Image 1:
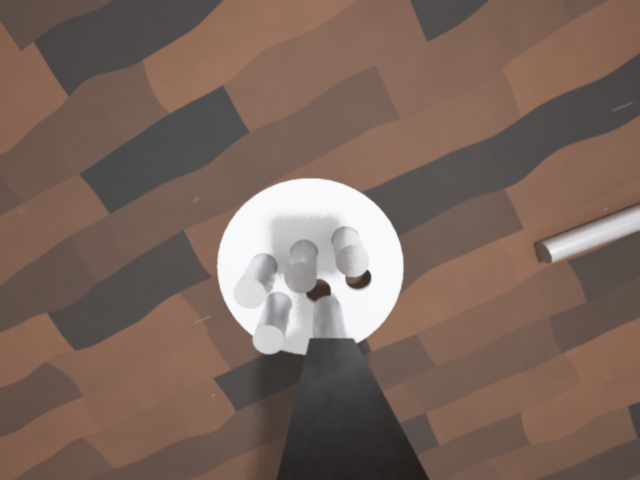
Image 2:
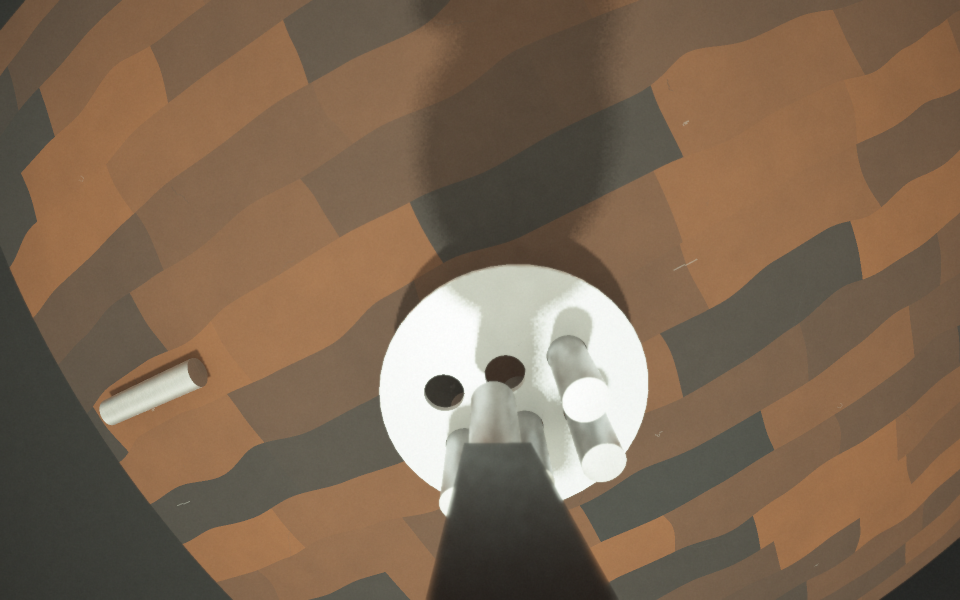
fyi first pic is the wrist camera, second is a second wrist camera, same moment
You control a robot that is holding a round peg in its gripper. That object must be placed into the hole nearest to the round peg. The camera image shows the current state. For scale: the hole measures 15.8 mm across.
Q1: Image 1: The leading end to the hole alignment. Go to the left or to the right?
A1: Left
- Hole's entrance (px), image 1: (318, 291)
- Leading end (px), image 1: (327, 309)
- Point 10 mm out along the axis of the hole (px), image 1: (318, 298)
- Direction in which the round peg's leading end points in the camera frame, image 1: [0.00, -0.24, 0.97]
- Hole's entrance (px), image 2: (505, 374)
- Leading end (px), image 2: (493, 401)
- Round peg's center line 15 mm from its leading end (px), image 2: (494, 422)
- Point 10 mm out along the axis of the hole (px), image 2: (506, 385)
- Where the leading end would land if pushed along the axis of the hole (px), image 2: (491, 374)
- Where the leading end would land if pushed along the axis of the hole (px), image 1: (326, 291)
